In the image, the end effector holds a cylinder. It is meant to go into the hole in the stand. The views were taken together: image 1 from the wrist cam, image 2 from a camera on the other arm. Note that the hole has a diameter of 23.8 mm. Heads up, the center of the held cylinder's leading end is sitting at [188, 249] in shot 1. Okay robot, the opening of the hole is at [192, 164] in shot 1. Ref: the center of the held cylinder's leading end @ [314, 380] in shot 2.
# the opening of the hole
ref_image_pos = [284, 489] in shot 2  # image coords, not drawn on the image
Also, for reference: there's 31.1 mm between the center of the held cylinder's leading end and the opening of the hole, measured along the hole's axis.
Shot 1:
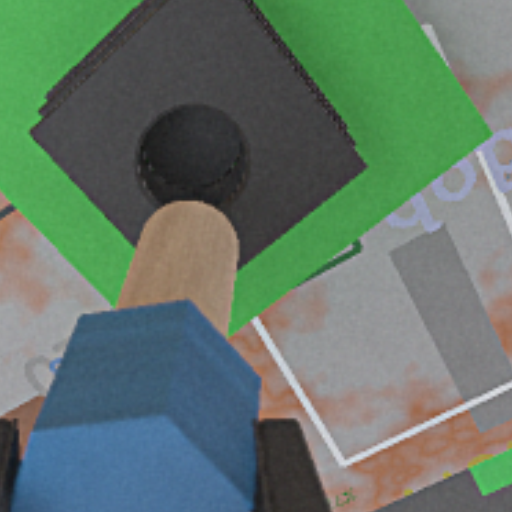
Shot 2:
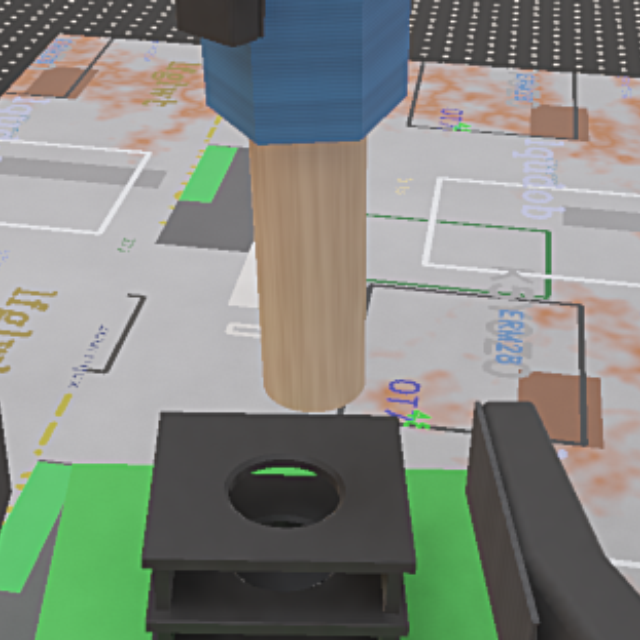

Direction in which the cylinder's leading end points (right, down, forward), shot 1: [0.12, -0.57, 0.81]
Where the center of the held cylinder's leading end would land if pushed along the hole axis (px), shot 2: [308, 505]
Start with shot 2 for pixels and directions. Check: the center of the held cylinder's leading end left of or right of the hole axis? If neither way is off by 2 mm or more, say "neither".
Right
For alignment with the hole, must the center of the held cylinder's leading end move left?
Yes
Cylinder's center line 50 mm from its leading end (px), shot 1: [160, 368]
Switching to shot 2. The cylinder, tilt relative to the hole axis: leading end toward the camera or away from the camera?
Away
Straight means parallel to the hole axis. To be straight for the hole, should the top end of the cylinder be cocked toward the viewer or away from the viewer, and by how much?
Away from the viewer, 5°
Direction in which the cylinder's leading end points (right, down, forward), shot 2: [0.05, 0.74, 0.67]
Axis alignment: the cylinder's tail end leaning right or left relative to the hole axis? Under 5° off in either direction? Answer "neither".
neither
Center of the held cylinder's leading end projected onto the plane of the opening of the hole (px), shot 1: [187, 197]
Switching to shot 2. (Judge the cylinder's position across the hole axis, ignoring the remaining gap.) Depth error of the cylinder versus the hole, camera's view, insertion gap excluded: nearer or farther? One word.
nearer
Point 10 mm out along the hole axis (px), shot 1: [193, 178]
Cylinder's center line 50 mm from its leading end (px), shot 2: [307, 143]
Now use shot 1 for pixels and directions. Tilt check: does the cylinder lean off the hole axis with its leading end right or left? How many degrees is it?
Right, 6°
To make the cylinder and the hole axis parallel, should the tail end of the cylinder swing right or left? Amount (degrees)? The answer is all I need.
Right, 6°
